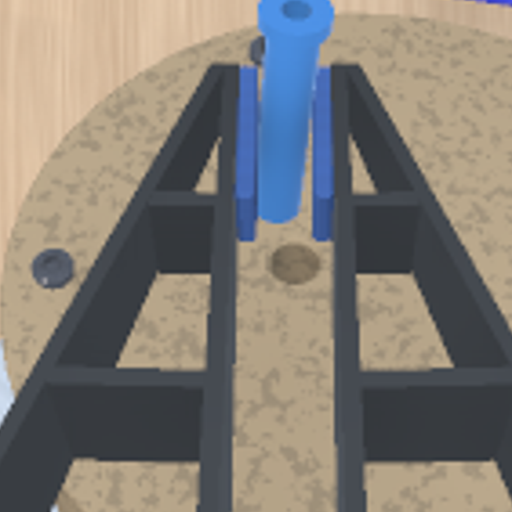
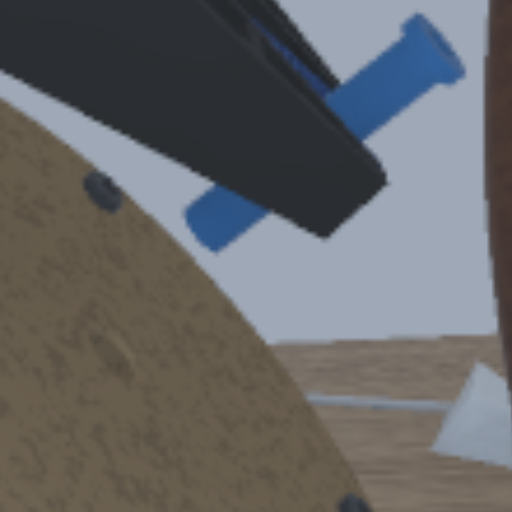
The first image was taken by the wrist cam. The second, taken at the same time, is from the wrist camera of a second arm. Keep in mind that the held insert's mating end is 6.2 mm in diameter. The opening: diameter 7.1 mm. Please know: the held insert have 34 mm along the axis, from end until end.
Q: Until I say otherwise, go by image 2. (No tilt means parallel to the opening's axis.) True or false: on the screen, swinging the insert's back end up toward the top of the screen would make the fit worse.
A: False
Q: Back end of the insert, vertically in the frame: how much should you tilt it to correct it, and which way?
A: 3°, up
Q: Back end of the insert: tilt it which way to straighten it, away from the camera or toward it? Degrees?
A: Away from the camera, 2°
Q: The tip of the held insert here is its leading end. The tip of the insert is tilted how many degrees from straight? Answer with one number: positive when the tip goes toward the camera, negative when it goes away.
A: -2°
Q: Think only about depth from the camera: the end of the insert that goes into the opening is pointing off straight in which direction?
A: Away from the camera
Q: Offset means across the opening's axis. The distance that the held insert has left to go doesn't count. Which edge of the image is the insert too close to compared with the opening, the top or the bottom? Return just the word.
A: top
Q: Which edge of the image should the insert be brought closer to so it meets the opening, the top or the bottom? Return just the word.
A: bottom
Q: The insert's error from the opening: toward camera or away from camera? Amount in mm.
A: Away from camera, 1.1 mm.
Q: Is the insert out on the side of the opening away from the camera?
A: Yes
